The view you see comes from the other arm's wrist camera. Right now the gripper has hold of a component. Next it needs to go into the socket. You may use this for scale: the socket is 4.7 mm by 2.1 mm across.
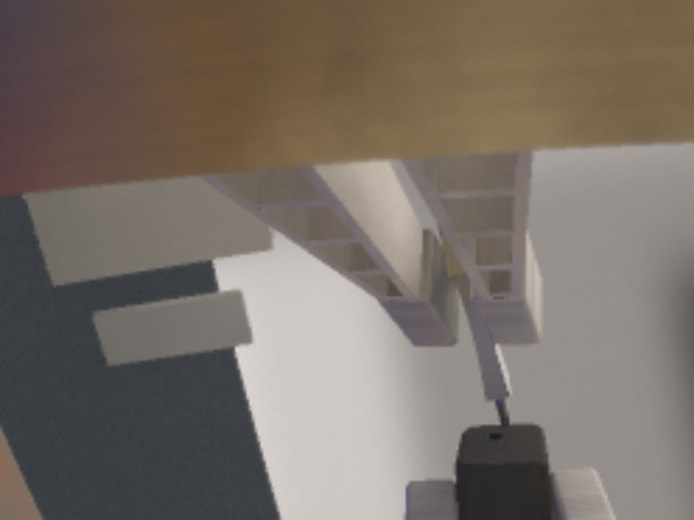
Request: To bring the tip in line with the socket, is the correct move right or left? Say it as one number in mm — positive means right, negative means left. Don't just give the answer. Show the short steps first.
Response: Tip at [506, 421], socket at [495, 436]
Gap along the axis ≈ 2.1 mm
Pushed straight in, it lands at [506, 432]
Its miss has a component of 11.3 px right
Scale that way ≈ 5.61 px/mm
Offset = 11.3 / 5.61 = 2.0 mm
So: -2.0
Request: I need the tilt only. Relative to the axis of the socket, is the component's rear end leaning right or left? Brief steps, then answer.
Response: Tip at [506, 421]
20 mm back along its center line: [480, 320]
If it were straight, that would be at [501, 310]
The difference has a component of 21.0 px left
At about 5.76 px/mm, that's 21.0 / 5.76 = 3.6 mm
Its rear end leans asin(3.6 / 20) = 10° that way, so its tip points right
So: Left
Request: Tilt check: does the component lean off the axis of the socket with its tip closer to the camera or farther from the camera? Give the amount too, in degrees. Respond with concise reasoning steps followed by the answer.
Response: If it were straight, the component would be seen about 78° from end-on
It's seen about 62° from end-on
Its rear end leans 78 - 62 = 16° closer to the camera, so its tip points farther from the camera
So: 16° farther
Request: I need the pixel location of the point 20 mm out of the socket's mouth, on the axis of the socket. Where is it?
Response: [490, 324]
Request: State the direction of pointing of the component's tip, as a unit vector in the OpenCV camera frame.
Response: [0.25, 0.91, 0.32]
